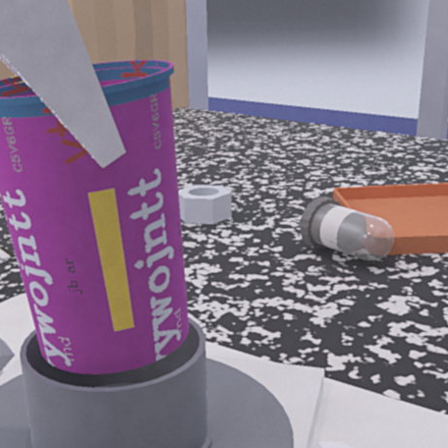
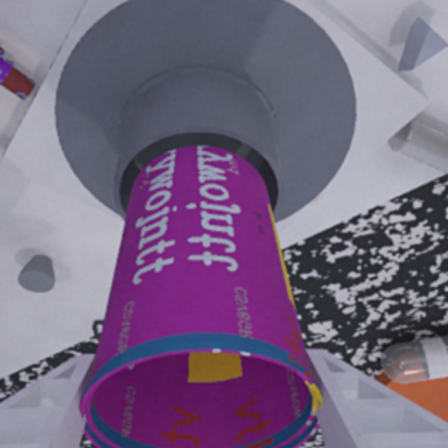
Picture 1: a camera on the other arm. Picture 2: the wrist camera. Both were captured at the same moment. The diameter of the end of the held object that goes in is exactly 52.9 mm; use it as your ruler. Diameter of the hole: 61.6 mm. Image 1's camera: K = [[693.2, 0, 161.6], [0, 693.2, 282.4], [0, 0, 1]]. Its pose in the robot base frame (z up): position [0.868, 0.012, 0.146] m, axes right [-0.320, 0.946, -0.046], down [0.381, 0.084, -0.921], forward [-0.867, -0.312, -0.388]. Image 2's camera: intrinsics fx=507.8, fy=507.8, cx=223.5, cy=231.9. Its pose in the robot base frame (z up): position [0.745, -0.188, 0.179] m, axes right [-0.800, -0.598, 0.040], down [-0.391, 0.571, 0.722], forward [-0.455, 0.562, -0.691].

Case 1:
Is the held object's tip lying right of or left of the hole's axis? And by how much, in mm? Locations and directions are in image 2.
right, 0.1 mm

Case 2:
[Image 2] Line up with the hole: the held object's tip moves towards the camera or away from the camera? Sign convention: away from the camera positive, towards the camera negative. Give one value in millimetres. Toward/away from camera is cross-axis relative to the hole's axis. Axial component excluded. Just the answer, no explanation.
-0.8

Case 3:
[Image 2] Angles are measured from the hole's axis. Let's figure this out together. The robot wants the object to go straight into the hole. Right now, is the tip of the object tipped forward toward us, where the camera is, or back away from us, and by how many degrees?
Back away from us, 4 degrees.

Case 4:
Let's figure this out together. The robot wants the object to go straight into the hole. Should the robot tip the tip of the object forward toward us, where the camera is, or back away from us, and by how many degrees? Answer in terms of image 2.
Forward toward us, 4 degrees.
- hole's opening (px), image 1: [113, 342]
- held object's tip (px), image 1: [114, 334]
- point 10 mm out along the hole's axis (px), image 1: [111, 316]
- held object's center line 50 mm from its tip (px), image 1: [92, 199]
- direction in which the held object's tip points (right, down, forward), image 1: [0.12, 0.91, 0.40]
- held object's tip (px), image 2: [199, 204]
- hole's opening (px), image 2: [199, 197]
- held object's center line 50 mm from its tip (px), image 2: [201, 304]
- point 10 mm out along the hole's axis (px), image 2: [199, 215]
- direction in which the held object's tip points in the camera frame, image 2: [-0.04, -0.67, 0.74]
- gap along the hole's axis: 3.0 mm
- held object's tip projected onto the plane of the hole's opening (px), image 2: [199, 199]
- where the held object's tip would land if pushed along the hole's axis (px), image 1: [115, 341]

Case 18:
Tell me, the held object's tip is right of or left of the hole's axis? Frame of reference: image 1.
right

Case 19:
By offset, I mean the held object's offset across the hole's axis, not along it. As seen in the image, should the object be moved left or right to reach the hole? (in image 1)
Left
